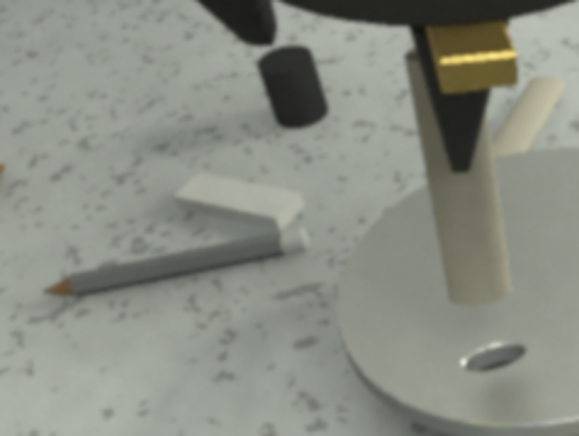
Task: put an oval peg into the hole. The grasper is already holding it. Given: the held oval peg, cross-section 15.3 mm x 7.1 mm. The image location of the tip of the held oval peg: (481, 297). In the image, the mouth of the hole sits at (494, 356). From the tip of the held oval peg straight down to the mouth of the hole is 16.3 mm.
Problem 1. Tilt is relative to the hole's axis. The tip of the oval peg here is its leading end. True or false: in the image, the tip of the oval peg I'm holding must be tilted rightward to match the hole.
True

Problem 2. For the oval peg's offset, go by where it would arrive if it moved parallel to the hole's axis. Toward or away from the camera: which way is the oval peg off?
Away from the camera

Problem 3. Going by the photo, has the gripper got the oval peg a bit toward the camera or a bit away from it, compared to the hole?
A bit away from the camera, 4 mm.

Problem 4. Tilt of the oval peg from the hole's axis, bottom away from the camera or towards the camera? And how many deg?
1° towards

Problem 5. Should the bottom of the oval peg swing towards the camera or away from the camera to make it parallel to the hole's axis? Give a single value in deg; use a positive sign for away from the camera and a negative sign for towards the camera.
1

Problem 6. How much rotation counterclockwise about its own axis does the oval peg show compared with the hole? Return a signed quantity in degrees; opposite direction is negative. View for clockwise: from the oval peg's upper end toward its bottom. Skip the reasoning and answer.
-5

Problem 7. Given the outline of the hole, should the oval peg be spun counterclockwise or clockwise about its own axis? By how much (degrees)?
5° counterclockwise

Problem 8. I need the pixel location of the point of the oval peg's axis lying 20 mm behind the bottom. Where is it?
(470, 232)

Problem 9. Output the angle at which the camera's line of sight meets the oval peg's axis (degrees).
50

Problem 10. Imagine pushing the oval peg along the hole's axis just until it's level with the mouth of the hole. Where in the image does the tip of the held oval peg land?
(491, 344)

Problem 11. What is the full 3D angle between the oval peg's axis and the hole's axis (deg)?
3
